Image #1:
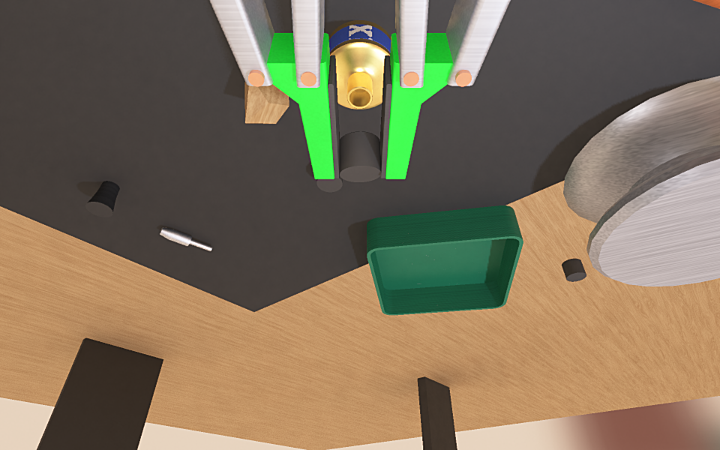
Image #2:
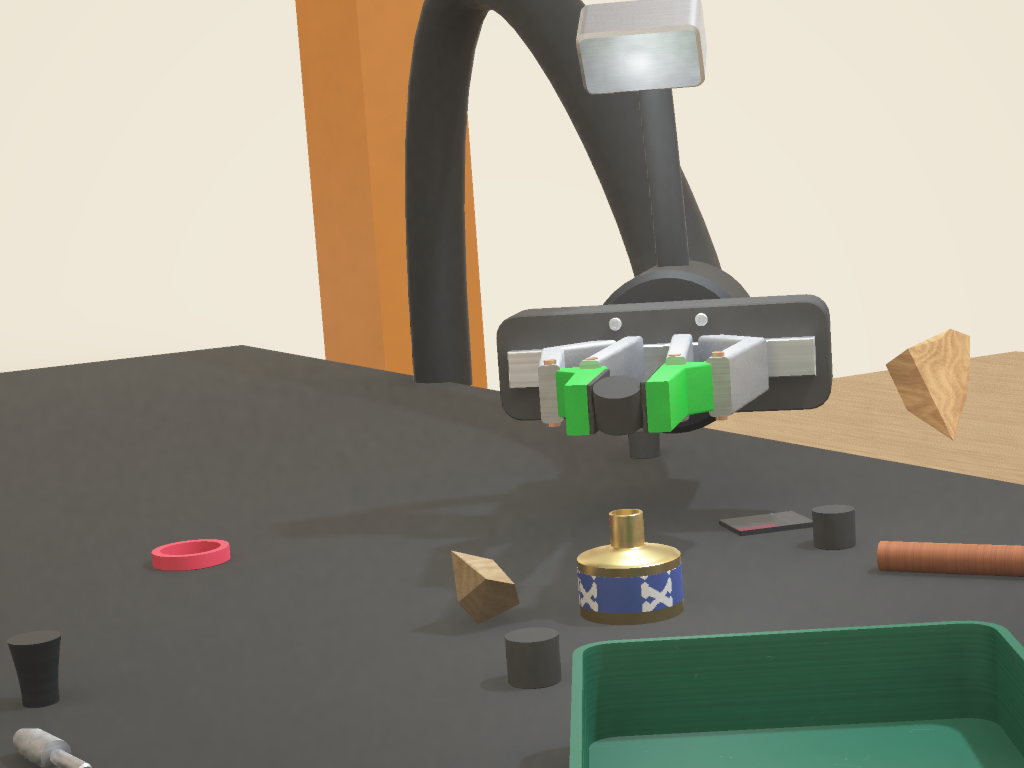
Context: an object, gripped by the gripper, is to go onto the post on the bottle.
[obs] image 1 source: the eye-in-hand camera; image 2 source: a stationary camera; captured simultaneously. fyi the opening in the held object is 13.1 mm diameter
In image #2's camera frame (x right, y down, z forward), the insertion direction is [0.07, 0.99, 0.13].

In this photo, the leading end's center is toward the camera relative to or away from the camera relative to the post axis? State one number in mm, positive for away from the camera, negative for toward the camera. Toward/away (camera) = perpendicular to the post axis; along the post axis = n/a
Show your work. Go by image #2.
Image #2: leading end at [620, 423], post at [625, 512]
Image #1: leading end at [359, 141], post at [359, 98]
Let g be the gap along the axis, d the offset away from image #2's camera, and s the offset to the right in image #2
s ≈ 0.0 mm
In image #2 it looks 29.1 mm out along the axis: 0.98 g + 0.2 d = 29.1
In image #1 it looks 16.0 mm out along the axis: 0.58 g - 0.8 d - 0.12 s = 16.0
Solving: g = 29.4 mm, d = 1.3 mm
Final answer: 1.3

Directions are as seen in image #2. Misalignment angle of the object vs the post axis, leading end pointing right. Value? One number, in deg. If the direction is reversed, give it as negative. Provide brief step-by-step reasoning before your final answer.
Leading end at [620, 423]
10 mm back along its center line: [617, 397]
If it were straight, that would be at [618, 393]
The difference has a component of 0.6 px left
At about 3.06 px/mm, that's 0.6 / 3.06 = 0.2 mm
Its back end leans asin(0.2 / 10) = 1° that way, so its leading end points right
Final answer: 1

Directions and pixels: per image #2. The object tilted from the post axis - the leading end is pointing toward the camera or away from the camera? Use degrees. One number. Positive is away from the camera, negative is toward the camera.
21
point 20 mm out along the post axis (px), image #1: [359, 128]
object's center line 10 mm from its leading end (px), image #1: [360, 164]
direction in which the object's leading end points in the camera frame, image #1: [-0.03, -0.96, 0.28]
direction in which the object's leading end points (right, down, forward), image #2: [0.10, 0.88, 0.47]
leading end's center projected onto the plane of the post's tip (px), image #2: [625, 511]
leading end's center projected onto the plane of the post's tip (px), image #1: [359, 95]
